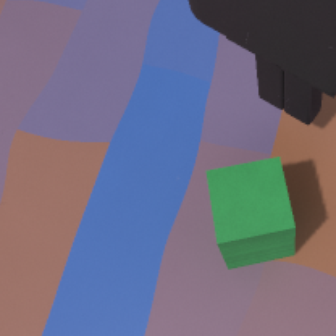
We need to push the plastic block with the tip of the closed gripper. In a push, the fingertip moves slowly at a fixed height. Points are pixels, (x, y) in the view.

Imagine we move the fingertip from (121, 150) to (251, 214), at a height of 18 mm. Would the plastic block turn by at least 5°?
Yes
